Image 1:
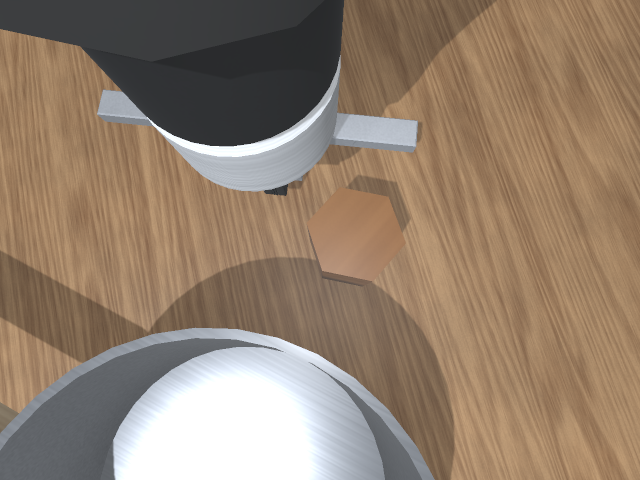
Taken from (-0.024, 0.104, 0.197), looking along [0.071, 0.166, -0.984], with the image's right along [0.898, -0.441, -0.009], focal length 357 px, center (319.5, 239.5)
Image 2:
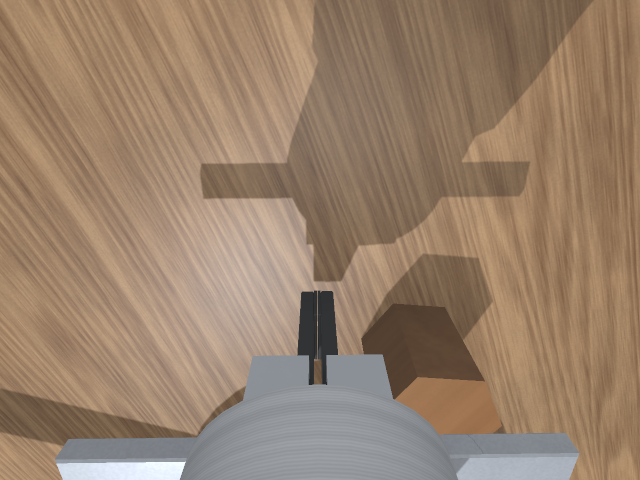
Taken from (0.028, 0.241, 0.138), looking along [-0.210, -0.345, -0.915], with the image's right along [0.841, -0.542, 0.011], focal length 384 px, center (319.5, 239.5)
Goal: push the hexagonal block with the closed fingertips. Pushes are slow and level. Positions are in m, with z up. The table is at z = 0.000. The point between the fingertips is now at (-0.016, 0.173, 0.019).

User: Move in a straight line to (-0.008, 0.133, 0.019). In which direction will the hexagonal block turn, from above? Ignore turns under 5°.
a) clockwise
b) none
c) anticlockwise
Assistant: c

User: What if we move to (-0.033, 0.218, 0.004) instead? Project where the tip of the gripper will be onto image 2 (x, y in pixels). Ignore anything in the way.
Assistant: (212, 224)

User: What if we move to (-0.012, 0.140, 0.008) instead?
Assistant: (368, 347)

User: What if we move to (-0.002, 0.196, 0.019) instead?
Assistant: (316, 246)

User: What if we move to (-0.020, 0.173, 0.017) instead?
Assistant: (309, 312)

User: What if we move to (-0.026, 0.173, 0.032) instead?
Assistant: (292, 346)
